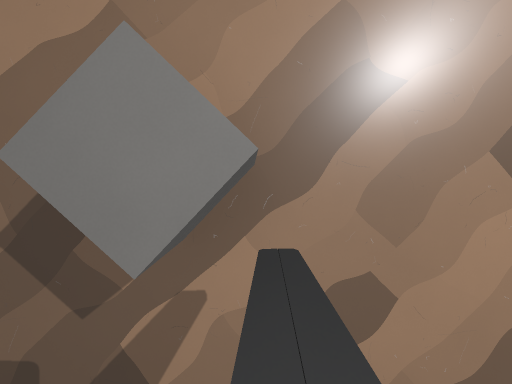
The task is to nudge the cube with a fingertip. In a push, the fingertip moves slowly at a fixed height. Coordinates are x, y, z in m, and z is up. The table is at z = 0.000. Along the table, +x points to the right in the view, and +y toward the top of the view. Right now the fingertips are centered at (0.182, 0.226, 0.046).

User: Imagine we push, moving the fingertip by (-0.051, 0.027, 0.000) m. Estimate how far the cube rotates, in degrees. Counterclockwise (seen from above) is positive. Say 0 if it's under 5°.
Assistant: -28
